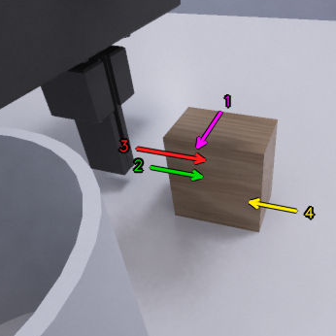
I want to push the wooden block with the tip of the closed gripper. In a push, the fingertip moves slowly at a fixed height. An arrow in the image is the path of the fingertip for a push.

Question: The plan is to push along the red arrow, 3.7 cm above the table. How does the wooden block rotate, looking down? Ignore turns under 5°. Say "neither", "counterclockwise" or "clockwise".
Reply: counterclockwise
